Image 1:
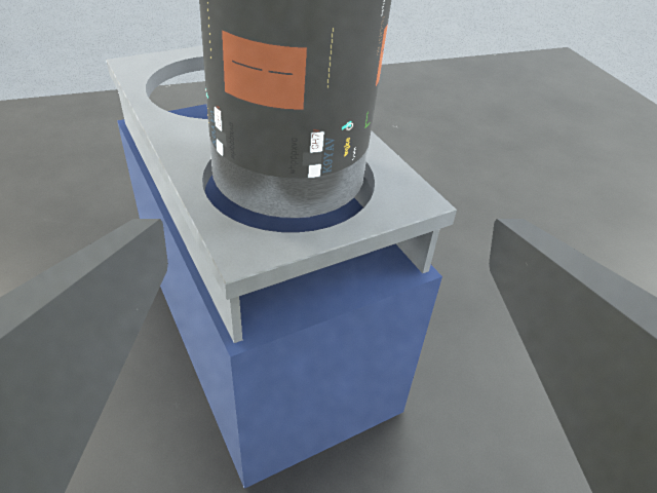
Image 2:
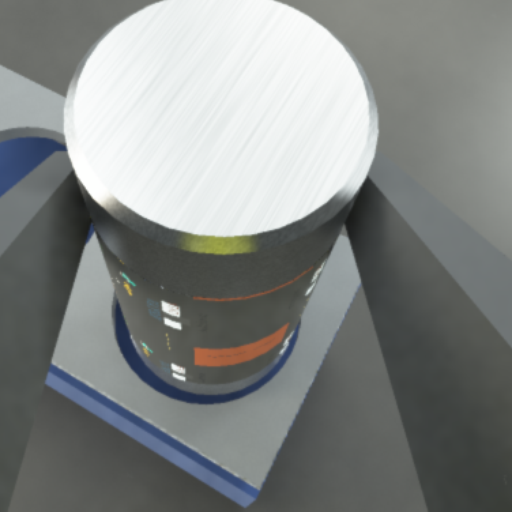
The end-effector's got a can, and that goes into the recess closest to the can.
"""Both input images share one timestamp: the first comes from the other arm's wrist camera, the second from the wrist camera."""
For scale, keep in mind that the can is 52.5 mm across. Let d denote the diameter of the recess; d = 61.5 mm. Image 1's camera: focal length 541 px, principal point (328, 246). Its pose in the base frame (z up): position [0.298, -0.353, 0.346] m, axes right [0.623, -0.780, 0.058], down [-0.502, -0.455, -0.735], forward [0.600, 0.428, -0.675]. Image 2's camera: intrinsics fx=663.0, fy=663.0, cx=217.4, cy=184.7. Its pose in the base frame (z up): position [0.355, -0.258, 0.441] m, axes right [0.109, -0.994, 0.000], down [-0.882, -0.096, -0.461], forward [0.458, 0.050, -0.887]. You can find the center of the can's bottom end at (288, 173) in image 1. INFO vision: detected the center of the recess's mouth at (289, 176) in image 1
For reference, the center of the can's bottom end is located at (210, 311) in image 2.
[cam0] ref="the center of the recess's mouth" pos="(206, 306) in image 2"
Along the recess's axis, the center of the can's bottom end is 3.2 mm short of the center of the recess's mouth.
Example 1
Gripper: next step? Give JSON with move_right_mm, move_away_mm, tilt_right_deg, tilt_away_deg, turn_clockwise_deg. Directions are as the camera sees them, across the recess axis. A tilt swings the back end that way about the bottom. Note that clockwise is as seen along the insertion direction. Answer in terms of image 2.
{"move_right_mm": -1.3, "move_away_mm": 2.7, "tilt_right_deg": -1, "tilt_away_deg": 0, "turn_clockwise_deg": 0}
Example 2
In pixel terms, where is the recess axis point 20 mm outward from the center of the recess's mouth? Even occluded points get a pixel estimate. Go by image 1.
(290, 127)
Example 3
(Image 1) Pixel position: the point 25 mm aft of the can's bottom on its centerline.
(291, 109)
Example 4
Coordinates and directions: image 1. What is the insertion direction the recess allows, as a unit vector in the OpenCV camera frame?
[-0.06, 0.74, 0.68]
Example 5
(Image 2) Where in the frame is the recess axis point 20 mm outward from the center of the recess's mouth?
(205, 285)
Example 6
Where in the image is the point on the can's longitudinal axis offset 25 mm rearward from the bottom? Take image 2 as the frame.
(212, 284)
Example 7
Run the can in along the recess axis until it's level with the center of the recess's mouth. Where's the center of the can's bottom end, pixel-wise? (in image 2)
(211, 314)
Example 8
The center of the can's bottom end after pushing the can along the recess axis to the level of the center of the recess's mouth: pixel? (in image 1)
(288, 181)
